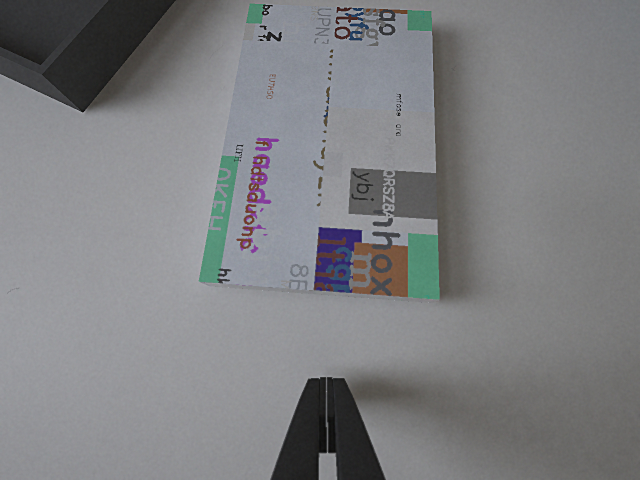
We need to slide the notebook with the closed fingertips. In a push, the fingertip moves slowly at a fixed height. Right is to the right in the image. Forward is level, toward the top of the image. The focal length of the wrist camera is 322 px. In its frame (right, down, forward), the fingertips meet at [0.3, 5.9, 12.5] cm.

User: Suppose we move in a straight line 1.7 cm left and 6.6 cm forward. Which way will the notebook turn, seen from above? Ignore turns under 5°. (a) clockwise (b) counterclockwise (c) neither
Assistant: a
